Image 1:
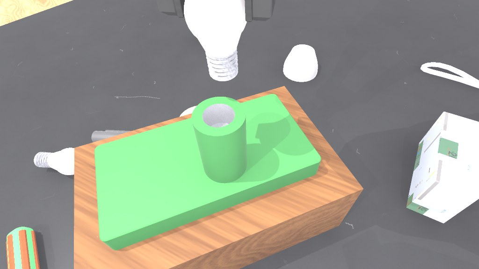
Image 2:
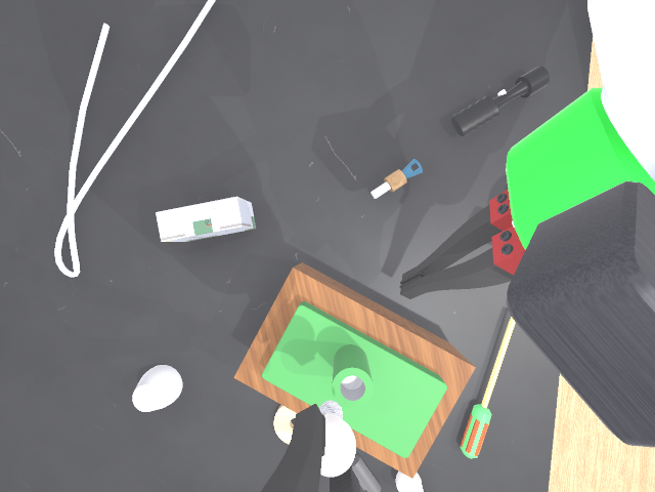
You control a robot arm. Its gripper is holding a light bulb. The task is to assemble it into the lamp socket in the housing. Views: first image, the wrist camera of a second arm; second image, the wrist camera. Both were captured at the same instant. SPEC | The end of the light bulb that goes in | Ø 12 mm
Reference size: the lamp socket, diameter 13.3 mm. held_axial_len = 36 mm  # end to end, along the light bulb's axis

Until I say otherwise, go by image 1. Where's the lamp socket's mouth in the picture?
[218, 115]
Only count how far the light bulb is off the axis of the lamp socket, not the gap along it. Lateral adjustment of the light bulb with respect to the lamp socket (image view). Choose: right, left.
Left
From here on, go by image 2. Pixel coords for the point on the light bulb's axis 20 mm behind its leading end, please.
[330, 437]
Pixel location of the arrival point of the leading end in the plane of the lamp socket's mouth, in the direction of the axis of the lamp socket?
[330, 399]
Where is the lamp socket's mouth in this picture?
[352, 388]
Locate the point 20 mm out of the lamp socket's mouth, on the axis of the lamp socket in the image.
[354, 409]
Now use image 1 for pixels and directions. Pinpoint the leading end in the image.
[223, 72]
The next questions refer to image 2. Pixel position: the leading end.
[330, 411]
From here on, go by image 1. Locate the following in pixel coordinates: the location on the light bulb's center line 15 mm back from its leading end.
[219, 39]
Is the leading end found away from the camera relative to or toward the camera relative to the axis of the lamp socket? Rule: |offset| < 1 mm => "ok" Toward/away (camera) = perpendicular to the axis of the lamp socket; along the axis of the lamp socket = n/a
Away
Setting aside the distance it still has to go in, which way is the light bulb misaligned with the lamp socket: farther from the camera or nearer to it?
Farther
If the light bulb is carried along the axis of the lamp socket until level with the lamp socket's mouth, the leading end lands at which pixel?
[225, 93]
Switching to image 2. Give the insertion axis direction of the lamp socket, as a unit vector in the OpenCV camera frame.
[0.05, -0.01, 1.00]
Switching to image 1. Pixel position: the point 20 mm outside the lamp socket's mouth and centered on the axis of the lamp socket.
[213, 75]
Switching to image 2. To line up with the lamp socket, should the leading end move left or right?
Right
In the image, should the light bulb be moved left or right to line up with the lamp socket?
Right
